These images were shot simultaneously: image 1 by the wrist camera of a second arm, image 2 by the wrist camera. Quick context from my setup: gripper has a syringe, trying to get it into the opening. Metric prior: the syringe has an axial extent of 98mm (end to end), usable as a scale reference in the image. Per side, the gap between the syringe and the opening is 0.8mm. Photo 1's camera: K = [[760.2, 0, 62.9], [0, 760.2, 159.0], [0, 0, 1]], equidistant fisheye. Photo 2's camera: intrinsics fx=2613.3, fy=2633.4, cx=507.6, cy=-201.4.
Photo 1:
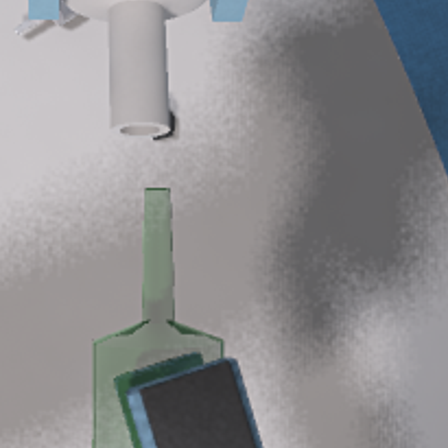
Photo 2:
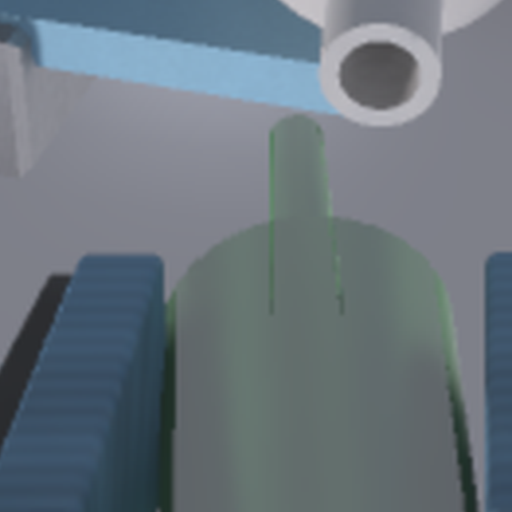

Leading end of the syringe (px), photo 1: (157, 188)
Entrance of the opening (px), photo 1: (140, 130)
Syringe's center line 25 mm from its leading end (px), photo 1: (158, 351)
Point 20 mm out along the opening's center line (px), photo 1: (142, 252)
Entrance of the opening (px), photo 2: (379, 75)
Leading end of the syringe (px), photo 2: (296, 136)
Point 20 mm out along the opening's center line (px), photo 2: (370, 229)
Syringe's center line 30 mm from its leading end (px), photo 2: (311, 400)
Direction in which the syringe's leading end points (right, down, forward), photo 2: [-0.11, -0.47, 0.88]
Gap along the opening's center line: 10.9 mm
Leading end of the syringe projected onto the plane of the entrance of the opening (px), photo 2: (304, 56)
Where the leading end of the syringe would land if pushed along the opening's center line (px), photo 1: (155, 120)

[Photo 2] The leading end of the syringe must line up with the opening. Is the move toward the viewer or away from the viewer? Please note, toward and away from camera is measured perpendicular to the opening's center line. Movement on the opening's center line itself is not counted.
Away

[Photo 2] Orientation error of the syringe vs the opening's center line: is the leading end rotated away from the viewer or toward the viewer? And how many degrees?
Away, 1°

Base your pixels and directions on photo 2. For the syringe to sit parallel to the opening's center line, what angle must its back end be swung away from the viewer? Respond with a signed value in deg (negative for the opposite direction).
1
